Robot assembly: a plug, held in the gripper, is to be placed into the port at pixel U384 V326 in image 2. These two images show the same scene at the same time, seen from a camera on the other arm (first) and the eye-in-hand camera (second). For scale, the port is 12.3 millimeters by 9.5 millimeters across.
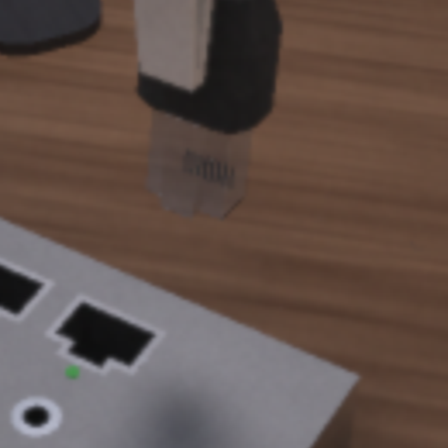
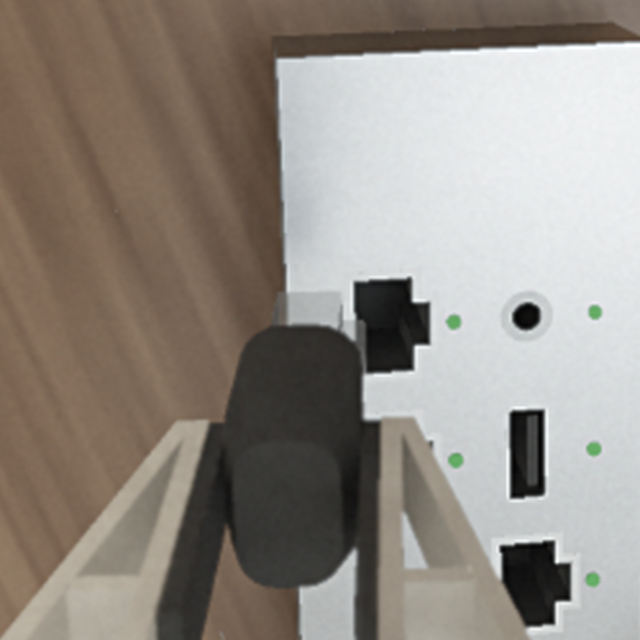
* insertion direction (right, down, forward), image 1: [-0.02, 0.73, 0.69]
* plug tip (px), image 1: x=195, y=194
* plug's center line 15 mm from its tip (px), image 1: x=204, y=101
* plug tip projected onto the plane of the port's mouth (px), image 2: x=300, y=271
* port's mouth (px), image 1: x=105, y=333
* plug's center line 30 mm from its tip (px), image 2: x=291, y=492
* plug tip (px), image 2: x=312, y=342
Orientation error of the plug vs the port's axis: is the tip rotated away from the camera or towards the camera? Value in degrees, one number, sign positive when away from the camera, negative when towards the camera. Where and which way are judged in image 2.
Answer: -0.3
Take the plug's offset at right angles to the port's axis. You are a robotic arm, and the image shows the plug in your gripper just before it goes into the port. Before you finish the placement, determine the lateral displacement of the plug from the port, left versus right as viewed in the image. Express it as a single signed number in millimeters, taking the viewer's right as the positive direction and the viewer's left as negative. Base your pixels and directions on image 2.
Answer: -8.3 mm
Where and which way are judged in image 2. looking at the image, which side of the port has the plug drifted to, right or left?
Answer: left
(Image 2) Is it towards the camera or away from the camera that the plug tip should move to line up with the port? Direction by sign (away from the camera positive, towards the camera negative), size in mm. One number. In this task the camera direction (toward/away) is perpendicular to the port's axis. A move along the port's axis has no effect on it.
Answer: 9.6
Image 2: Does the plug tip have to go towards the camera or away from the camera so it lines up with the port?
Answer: away
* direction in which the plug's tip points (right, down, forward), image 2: [-0.01, -0.23, 0.97]
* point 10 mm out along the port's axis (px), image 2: x=394, y=358
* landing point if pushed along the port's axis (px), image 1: x=189, y=311
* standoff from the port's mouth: 22.6 mm
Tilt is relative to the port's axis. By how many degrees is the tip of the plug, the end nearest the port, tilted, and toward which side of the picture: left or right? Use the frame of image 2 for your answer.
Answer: 7.2° to the right
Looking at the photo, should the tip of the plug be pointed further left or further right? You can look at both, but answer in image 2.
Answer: It should be pointed further left.
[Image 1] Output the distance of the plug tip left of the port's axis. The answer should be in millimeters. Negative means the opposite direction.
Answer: -11.6
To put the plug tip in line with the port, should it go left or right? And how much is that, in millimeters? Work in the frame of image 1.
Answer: left, 11.6 mm
